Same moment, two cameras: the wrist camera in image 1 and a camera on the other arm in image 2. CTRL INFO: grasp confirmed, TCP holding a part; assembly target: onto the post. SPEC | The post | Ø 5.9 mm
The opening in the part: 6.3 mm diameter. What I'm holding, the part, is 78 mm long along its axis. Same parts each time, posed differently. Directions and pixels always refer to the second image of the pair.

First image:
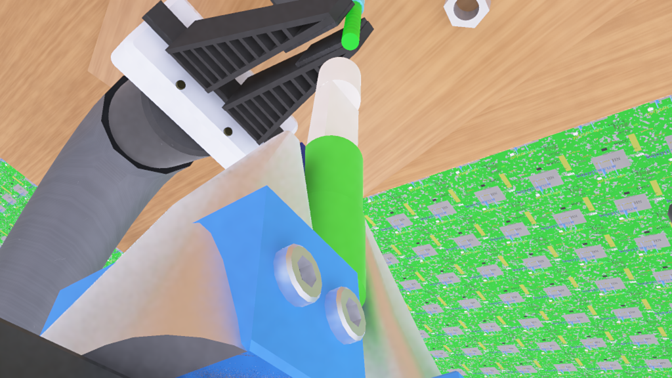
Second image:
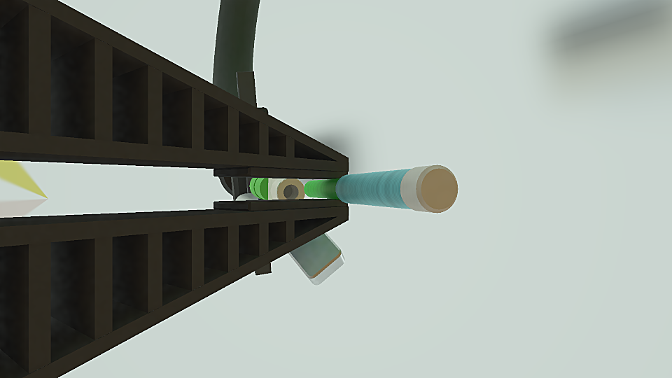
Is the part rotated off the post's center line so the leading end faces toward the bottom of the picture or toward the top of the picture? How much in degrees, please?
2° down
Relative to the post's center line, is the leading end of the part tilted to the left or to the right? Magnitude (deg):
0°
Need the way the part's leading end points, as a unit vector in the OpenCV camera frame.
[0.32, 0.04, -0.95]

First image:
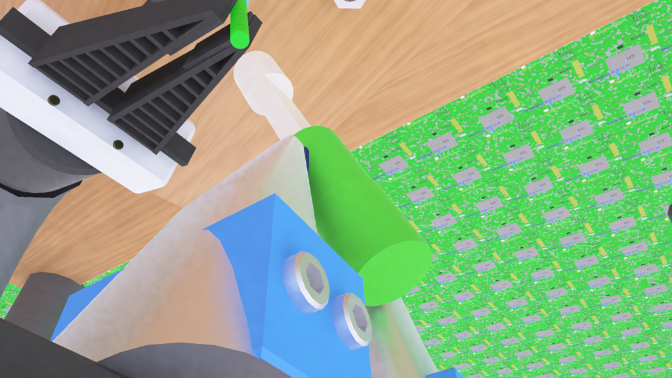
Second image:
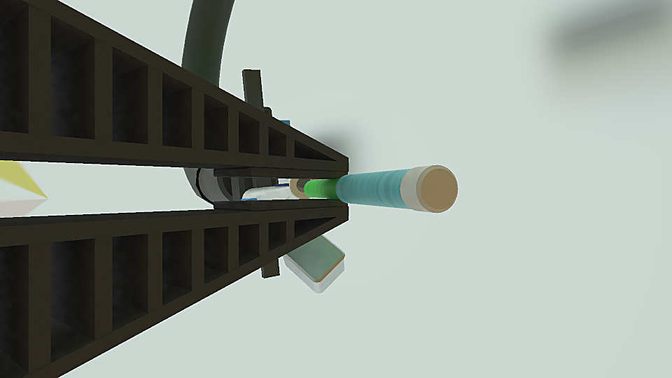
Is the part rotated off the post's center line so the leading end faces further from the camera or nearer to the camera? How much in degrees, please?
11° nearer
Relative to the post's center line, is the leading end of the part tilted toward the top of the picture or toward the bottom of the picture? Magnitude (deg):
10° down
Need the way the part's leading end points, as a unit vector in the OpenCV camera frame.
[0.13, 0.17, -0.98]

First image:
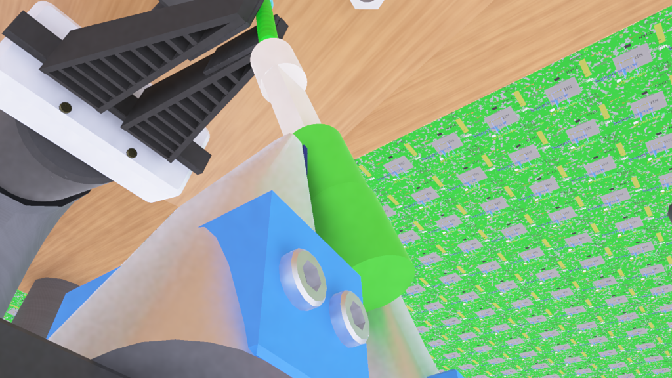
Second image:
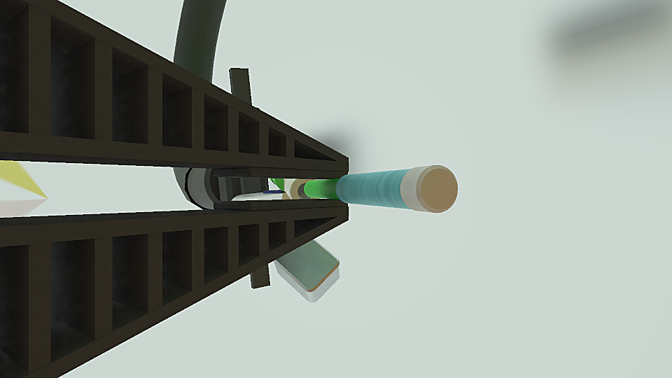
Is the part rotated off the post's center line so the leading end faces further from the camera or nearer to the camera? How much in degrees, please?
3° nearer
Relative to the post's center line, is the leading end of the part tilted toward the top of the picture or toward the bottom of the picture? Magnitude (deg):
8° down
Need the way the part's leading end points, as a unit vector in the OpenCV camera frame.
[0.25, 0.15, -0.96]

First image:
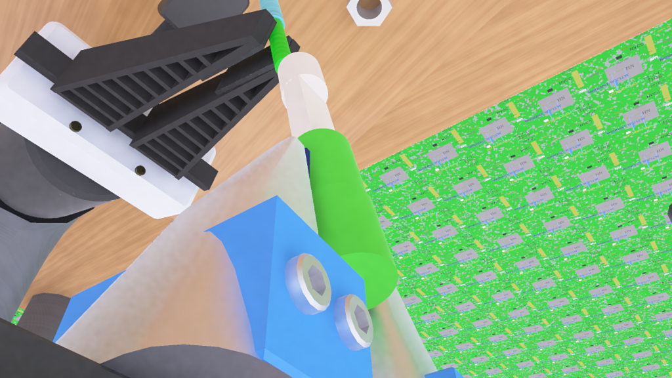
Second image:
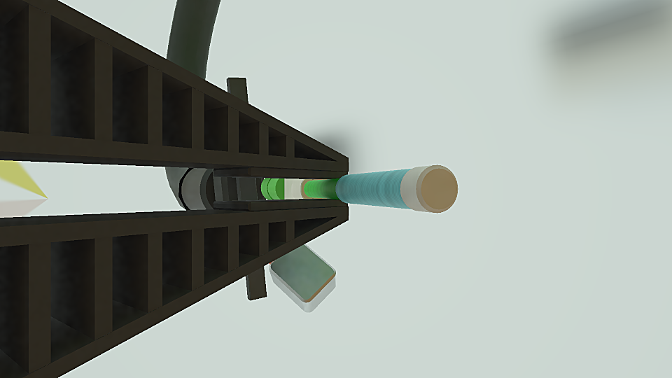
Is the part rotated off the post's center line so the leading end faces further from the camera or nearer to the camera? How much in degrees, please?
1° further
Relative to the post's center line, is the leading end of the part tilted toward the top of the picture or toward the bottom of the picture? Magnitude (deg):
0°
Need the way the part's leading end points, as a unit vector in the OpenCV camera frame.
[0.33, 0.01, -0.94]

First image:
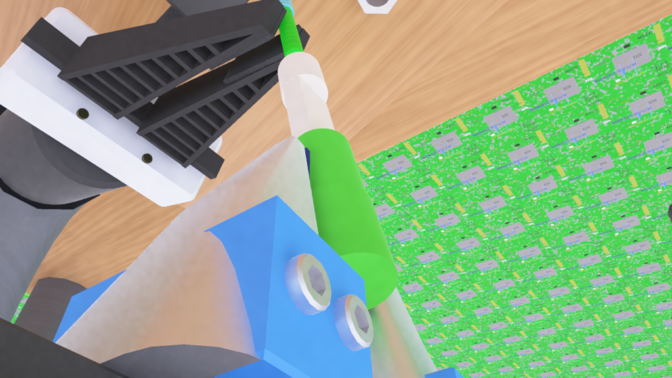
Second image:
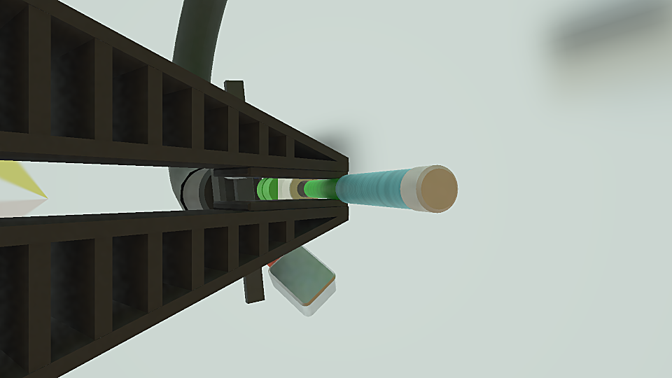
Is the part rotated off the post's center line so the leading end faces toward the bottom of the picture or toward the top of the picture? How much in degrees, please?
0°
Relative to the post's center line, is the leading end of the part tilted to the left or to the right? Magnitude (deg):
0°
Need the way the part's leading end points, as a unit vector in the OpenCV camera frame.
[0.31, -0.01, -0.95]
